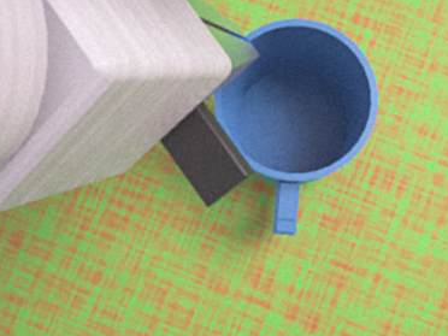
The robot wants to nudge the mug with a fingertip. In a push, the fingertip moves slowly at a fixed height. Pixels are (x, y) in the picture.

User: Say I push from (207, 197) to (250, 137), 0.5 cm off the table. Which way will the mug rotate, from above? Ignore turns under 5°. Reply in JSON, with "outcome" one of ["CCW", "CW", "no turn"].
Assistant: {"outcome": "CW"}
